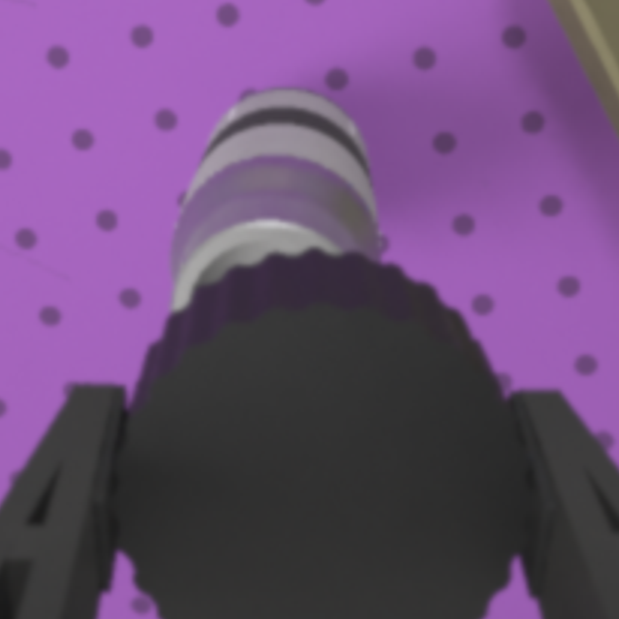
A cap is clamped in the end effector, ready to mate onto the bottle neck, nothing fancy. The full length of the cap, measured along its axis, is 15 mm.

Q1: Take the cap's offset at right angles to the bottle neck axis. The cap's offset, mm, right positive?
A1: 7.5 mm
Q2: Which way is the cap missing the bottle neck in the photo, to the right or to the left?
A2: It's missing it to the right.
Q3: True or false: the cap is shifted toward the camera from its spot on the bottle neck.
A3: True
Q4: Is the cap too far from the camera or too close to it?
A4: Too close to the camera, by 15.5 mm.
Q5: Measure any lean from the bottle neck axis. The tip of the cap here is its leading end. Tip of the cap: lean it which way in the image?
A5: Right
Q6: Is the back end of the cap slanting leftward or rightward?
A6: It slants rightward.
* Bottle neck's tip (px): (269, 318)
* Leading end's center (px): (315, 422)
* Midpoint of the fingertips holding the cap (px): (315, 430)
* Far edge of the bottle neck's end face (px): (263, 406)
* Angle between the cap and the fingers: 13.8°
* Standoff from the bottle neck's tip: 55.2 mm
